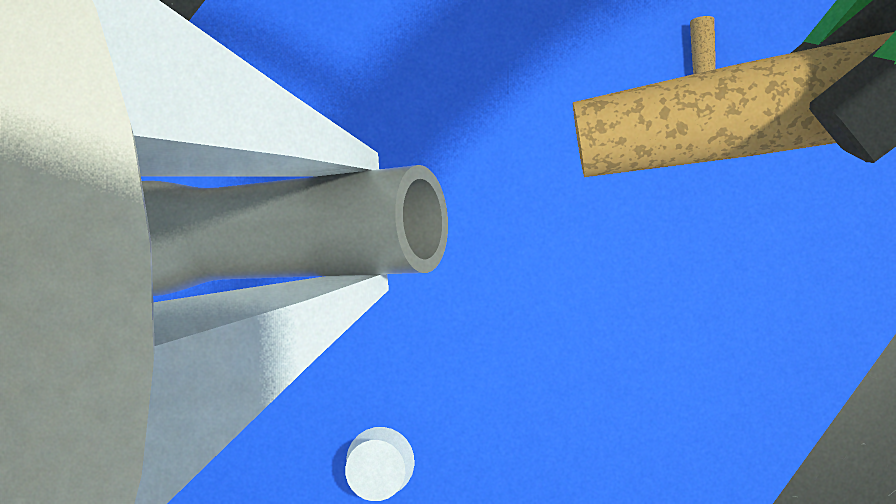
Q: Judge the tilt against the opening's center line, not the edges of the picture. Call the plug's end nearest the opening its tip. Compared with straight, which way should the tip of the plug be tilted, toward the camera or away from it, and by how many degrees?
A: Away from the camera, 18°

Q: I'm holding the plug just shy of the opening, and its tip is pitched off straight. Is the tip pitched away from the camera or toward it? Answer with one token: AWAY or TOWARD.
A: TOWARD

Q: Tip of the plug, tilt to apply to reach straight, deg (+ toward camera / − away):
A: -18°

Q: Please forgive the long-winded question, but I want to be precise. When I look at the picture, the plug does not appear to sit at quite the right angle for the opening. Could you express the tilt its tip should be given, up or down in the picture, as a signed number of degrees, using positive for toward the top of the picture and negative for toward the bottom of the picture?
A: +4°

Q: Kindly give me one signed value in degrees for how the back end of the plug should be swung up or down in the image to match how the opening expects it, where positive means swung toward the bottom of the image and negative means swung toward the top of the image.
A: +4°

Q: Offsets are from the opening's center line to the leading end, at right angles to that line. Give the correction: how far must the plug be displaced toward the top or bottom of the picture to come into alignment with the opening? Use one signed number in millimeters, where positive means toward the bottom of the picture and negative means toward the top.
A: +9.5 mm

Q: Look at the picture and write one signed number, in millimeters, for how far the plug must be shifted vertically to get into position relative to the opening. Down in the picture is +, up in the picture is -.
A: +9.5 mm

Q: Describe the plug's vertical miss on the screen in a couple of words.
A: Too far up

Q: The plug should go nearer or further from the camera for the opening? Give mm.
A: Further, 4.1 mm.
